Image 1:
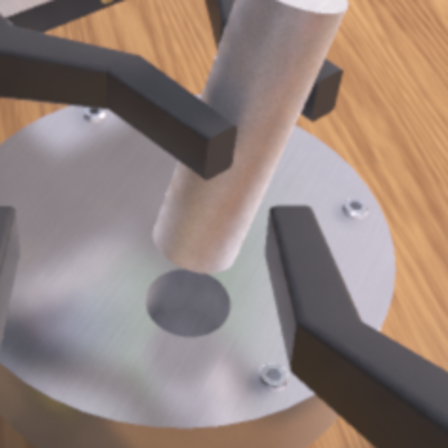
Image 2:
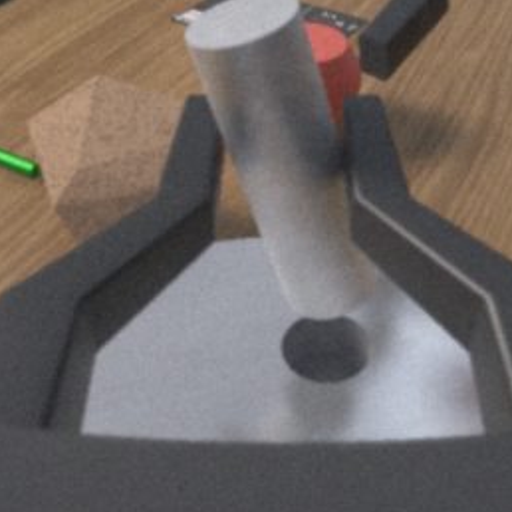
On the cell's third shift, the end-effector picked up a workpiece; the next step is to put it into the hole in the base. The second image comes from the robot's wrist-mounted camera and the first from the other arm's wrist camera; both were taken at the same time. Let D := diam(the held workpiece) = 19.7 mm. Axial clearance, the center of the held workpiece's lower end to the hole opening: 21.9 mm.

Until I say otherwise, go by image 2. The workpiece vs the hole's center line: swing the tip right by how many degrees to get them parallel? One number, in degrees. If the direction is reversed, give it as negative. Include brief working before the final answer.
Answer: Tip at (331, 284)
50 mm back along its center line: (264, 86)
If it were straight, that would be at (342, 82)
The difference has a component of 78.3 px left
At about 5.81 px/mm, that's 78.3 / 5.81 = 13.5 mm
Its rear end leans asin(13.5 / 50) = 16° that way, so its tip points right
So: -16
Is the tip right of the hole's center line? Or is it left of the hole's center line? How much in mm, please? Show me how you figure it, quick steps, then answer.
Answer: Tip at (331, 284), hole at (326, 346)
Gap along the axis ≈ 21.9 mm
Pushed straight in, it lands at (326, 347)
Its miss has a component of 0.0 px right
Scale that way ≈ 4.3 px/mm
Offset = 0.0 / 4.3 = 0.0 mm
So: 0.0 mm
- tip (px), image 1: (194, 243)
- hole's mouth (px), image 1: (187, 301)
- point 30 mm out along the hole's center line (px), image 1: (197, 219)
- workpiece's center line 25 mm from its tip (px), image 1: (229, 156)
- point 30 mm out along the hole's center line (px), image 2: (332, 257)
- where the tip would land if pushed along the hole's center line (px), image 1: (187, 301)
